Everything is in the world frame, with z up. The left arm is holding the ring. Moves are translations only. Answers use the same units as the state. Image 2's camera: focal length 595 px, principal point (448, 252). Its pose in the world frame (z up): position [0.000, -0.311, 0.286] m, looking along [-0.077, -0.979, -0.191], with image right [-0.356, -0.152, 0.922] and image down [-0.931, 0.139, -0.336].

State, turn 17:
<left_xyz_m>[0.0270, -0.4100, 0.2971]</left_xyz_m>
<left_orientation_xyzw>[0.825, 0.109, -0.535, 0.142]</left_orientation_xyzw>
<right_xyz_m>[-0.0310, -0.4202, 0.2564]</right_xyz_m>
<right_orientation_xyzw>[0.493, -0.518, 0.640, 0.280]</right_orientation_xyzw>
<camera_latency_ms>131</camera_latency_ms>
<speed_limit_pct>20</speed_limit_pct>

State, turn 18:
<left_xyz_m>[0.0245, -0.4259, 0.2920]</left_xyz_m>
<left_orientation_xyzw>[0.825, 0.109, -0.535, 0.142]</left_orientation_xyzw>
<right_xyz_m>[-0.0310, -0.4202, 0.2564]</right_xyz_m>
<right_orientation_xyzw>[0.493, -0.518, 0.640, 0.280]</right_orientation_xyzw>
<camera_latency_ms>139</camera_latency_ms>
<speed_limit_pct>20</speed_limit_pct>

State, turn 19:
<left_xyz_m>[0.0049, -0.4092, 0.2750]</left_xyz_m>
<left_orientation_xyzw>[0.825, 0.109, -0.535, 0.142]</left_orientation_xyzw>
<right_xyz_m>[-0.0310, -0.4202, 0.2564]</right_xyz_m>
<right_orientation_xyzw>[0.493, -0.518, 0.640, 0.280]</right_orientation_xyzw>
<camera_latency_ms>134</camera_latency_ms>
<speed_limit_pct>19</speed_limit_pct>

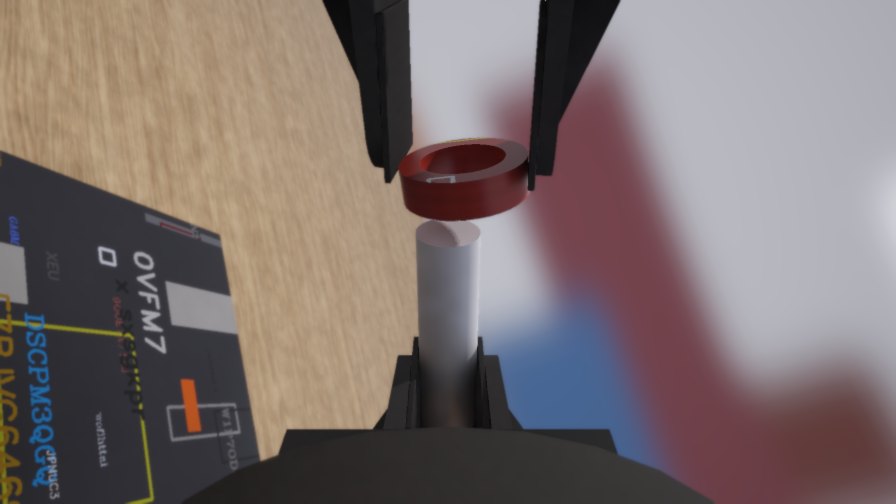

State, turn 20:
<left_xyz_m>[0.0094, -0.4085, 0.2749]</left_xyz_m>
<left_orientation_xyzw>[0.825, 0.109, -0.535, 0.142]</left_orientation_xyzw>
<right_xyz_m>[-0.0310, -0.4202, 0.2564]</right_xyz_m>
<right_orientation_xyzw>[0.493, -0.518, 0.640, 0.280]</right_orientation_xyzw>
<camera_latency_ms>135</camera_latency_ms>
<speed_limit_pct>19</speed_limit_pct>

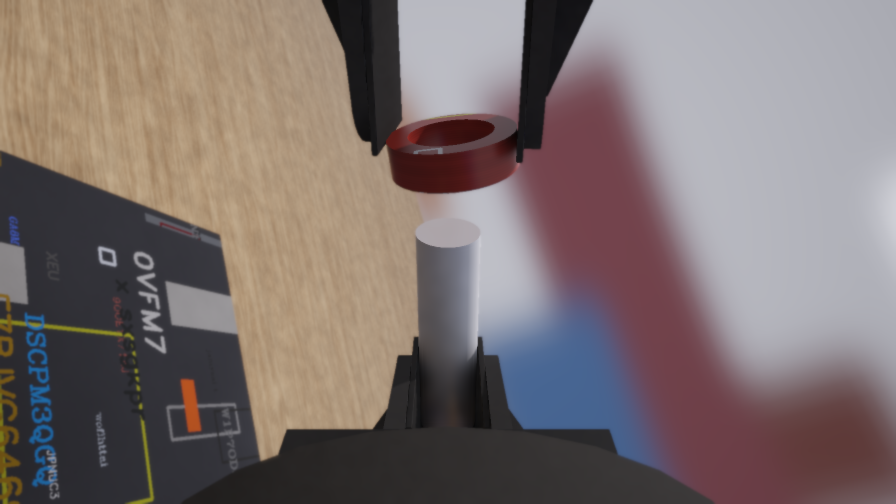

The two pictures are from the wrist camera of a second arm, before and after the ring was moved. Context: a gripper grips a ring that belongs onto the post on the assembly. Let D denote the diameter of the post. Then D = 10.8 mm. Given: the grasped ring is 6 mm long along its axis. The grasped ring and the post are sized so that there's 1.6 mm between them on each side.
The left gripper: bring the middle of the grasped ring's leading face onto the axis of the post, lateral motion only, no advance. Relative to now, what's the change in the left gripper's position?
[-0.0013, 0.0042, -0.0011]
